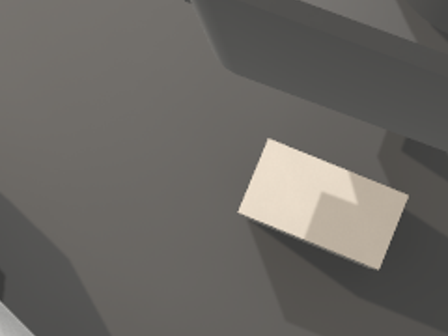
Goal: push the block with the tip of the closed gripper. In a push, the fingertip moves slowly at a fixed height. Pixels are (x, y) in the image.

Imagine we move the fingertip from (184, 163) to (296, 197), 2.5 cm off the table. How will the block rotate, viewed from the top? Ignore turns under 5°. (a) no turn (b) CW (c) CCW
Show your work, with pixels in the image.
In the image, it goes mostly right.
The center of mass is at (322, 207).
The push's line passes through the center of mass.
Pushing right, through the center of mass, slides it with almost no turn.
Answer: a
